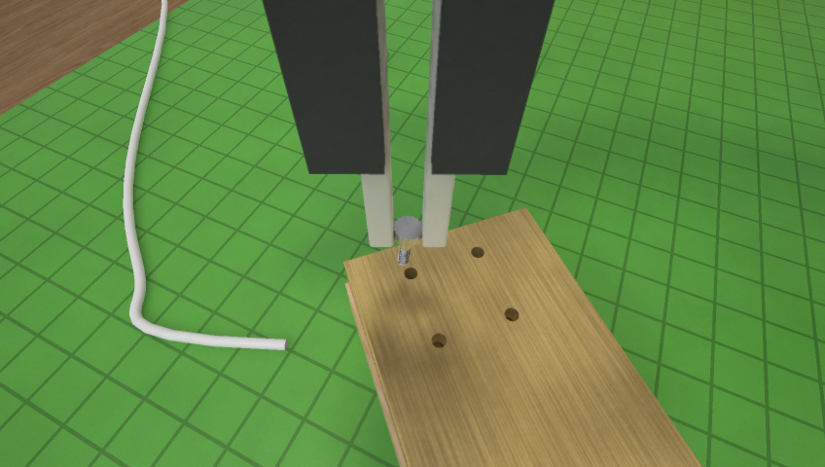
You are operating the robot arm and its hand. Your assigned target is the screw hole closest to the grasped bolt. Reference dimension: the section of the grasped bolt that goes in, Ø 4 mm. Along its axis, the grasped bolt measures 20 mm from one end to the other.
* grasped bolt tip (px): (402, 260)
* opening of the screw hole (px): (410, 273)
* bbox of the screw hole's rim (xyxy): [403, 267, 417, 279]
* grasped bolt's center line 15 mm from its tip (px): (407, 236)
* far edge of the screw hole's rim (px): (410, 267)
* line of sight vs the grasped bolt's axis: 32°
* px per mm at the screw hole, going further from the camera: 2.3
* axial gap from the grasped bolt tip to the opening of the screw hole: 8.6 mm
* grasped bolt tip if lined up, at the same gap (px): (410, 261)
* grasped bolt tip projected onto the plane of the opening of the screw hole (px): (403, 272)
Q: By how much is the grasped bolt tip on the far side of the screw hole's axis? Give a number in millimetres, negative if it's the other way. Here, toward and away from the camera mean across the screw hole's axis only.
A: +0.2
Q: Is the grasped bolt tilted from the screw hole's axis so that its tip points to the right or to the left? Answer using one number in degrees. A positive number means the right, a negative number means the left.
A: -6
